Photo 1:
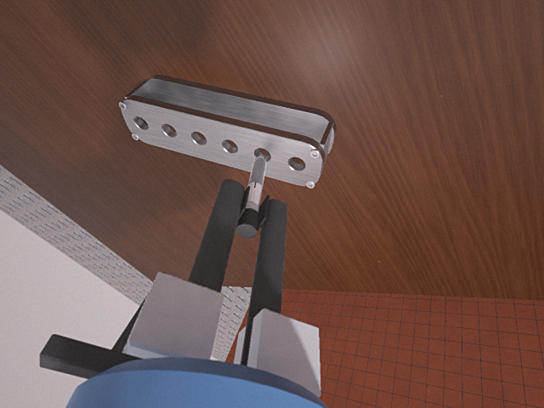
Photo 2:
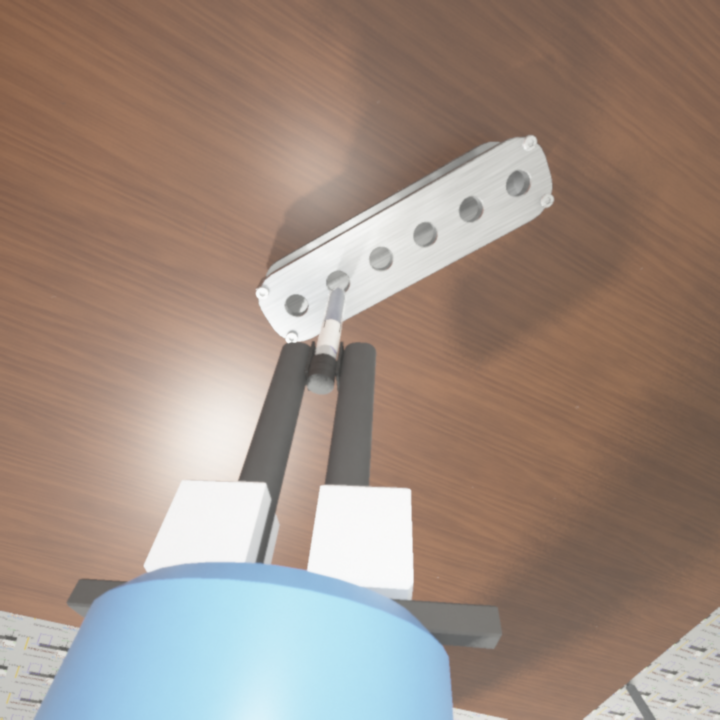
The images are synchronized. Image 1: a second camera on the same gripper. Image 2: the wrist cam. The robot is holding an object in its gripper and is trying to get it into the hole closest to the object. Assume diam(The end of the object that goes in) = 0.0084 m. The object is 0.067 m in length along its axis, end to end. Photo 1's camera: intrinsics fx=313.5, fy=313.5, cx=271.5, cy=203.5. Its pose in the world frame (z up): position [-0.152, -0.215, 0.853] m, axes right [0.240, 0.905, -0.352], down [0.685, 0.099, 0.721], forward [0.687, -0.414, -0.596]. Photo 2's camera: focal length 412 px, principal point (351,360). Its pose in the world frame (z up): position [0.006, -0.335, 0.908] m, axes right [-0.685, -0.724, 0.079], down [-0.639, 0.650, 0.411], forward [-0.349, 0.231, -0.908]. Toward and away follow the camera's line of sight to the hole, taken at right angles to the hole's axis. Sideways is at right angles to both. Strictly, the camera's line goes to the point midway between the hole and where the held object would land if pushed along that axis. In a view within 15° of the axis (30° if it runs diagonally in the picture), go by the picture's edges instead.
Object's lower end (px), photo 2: (339,287)
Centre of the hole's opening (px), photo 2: (338,282)
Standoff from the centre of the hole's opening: 2.9 mm
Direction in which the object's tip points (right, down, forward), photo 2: [0.08, -0.65, 0.76]
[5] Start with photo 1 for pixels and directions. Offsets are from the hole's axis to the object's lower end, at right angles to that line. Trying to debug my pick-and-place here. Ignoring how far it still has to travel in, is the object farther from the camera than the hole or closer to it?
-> Closer
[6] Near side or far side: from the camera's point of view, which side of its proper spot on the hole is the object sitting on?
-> Near side
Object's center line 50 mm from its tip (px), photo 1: (250,208)
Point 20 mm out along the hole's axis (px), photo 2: (340,293)
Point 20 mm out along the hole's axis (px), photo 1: (250,175)
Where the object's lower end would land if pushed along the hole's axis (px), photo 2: (339,285)
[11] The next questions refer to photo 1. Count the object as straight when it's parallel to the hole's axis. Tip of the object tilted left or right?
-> Left
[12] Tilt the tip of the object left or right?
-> Right
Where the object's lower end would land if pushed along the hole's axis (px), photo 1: (262,153)
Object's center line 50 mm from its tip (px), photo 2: (326,353)
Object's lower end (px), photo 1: (261,156)
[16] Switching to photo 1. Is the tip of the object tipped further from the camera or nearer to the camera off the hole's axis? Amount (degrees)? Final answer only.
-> Further, 16 deg
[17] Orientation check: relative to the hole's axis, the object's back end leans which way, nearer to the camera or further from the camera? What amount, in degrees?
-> Nearer, 16 deg
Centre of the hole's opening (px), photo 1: (262,155)
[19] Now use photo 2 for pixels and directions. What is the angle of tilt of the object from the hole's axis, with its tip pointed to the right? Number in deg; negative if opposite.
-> 9
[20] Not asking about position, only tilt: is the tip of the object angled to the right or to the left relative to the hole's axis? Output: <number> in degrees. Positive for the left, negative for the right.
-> -9
